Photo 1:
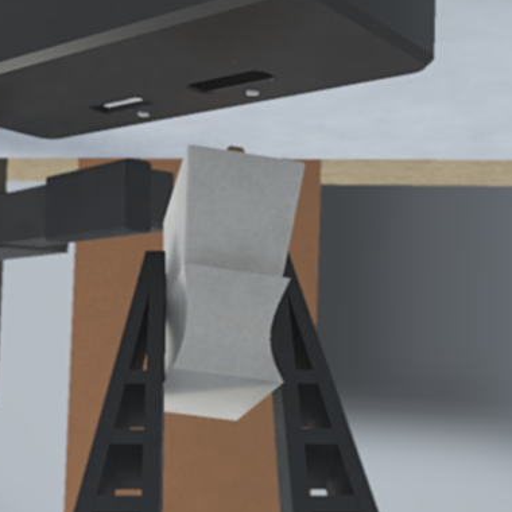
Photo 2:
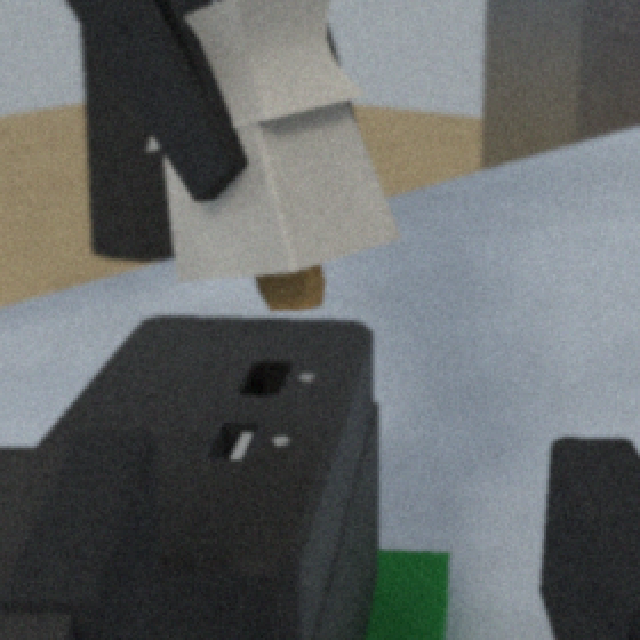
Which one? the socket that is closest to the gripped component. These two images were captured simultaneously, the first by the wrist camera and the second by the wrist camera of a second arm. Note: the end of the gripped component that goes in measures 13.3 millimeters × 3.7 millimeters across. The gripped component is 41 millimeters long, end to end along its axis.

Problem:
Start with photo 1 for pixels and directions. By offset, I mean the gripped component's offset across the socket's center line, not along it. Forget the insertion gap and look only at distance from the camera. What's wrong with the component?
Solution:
Too far from the camera.

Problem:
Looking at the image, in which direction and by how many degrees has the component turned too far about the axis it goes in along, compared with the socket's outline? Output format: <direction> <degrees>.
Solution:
counterclockwise 42

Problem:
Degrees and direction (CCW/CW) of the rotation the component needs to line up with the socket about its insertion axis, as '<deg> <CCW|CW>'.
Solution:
42 CW

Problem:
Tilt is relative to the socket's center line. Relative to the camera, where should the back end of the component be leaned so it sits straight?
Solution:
Away from the camera

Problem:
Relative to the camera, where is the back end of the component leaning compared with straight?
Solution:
Toward the camera

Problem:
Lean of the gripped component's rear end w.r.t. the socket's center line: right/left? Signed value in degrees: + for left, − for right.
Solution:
3

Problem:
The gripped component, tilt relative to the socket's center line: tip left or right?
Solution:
Right

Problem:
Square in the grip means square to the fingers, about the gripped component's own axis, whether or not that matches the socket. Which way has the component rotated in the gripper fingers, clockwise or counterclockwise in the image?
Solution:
Clockwise

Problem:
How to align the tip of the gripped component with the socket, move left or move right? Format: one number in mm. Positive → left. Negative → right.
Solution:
0.5

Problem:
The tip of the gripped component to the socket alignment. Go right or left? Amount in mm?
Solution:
0.5 mm left
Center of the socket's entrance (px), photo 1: [230, 82]
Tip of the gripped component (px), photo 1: [230, 160]
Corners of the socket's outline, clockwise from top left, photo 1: [183, 86], [258, 70], [279, 79], [205, 94]
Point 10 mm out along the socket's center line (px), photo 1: [228, 144]
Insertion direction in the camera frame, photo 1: [0.04, -1.00, 0.04]
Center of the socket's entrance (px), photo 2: [266, 377]
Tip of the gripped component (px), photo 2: [296, 308]
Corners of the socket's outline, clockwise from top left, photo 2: [255, 360], [292, 361], [276, 395], [237, 394]
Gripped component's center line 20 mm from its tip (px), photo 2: [261, 164]
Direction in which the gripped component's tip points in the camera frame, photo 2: [0.24, 0.95, 0.21]
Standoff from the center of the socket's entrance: 11.4 mm
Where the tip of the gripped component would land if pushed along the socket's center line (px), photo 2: [297, 386]
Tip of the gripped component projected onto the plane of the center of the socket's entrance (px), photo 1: [233, 93]

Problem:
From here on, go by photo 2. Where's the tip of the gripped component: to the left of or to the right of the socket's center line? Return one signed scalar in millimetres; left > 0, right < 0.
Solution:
-4.5
